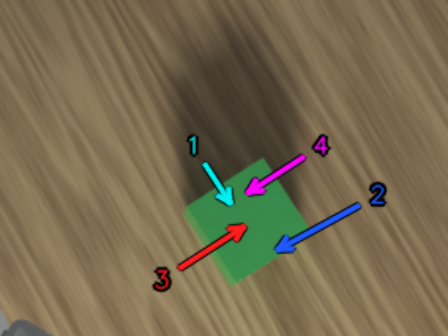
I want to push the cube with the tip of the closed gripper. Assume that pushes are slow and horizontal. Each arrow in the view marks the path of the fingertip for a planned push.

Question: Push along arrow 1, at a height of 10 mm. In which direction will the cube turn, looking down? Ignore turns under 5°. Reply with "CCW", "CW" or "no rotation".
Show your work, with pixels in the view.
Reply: The push goes from [205, 164] to [230, 203].
In the view, it goes mostly down.
The center of mass is at [246, 224].
The push's line passes through the center of mass.
Pushing down, through the center of mass, slides it with almost no turn.
Answer: no rotation
